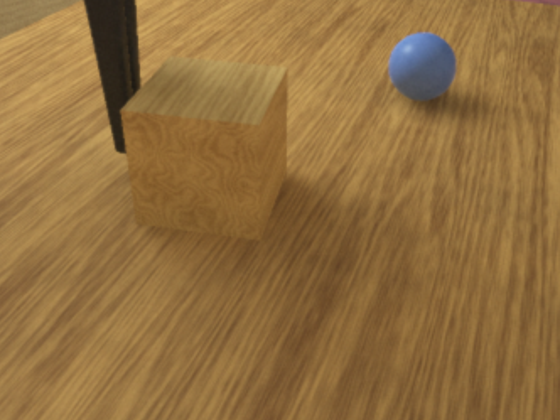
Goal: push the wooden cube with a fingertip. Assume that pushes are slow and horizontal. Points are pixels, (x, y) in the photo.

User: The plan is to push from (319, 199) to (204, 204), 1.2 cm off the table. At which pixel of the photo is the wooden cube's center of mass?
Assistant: (213, 144)

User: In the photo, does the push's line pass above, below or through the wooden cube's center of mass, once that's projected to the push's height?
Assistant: Below it

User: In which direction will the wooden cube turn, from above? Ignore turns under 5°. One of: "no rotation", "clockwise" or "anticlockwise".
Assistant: clockwise
